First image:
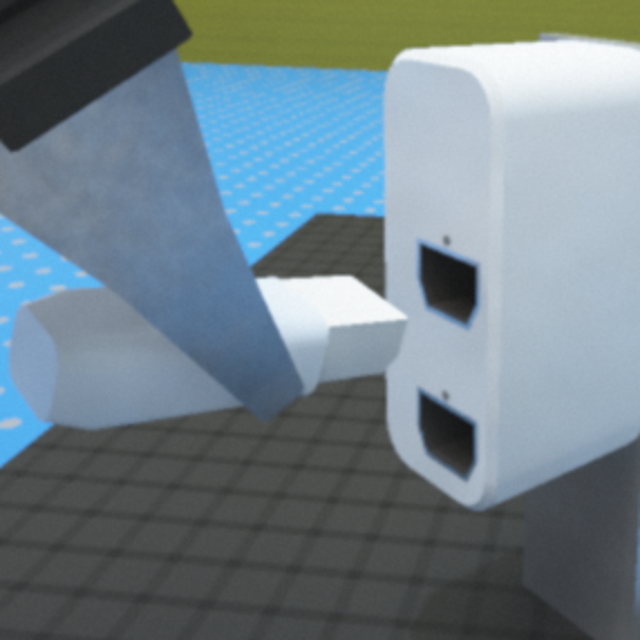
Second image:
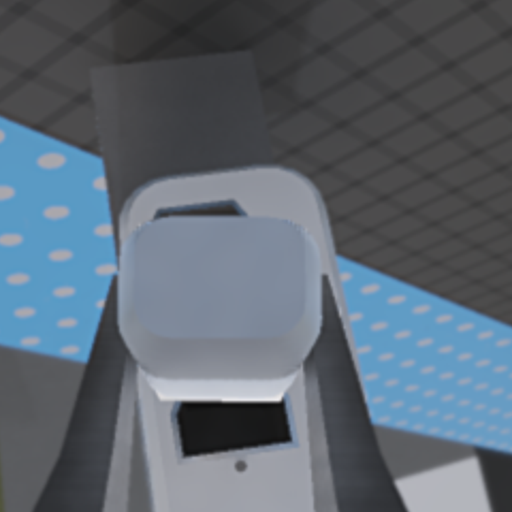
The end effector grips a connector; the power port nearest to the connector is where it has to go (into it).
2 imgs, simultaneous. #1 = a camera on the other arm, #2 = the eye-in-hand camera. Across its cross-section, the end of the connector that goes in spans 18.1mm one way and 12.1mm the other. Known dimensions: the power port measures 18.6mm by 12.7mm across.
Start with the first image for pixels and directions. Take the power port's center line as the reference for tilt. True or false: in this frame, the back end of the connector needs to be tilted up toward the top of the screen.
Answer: False
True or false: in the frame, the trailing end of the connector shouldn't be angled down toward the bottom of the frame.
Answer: False
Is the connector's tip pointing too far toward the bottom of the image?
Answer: Yes
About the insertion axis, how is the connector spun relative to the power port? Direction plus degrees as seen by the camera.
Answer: CW 9°
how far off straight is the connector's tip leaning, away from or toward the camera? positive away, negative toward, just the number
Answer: +8°
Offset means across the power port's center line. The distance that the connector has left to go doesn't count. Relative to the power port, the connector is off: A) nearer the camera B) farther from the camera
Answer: A
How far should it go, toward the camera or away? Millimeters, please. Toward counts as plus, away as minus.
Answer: -0.7 mm
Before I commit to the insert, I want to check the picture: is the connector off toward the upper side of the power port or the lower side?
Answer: It's off toward the lower side in the picture.
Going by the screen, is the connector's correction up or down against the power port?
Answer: The correction is up on the screen.
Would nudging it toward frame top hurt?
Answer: No
